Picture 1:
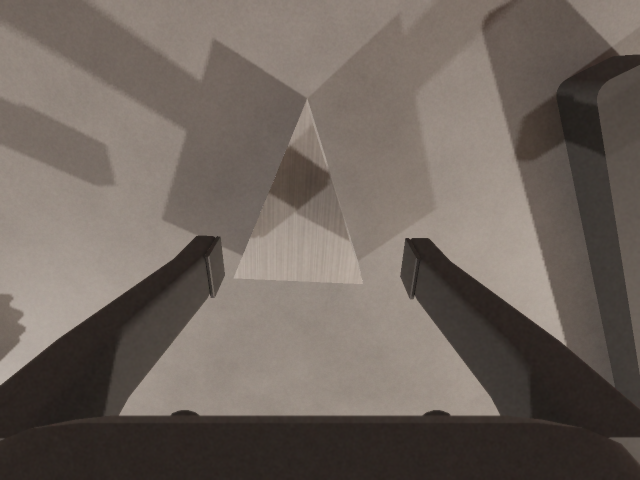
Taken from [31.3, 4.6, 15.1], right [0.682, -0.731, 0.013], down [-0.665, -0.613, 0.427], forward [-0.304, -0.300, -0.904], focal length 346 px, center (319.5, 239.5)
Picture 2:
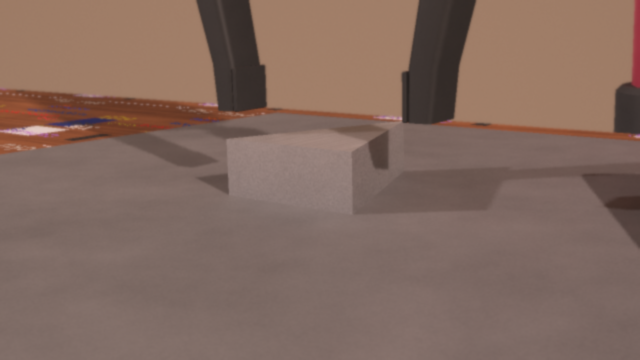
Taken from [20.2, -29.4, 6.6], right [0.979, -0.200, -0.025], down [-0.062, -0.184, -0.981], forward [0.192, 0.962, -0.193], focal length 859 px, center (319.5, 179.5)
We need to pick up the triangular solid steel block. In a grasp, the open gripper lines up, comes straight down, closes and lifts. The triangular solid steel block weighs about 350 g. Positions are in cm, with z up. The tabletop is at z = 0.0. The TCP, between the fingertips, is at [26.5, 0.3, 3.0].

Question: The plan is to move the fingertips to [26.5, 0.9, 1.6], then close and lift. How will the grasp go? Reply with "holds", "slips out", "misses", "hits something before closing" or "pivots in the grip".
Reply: holds
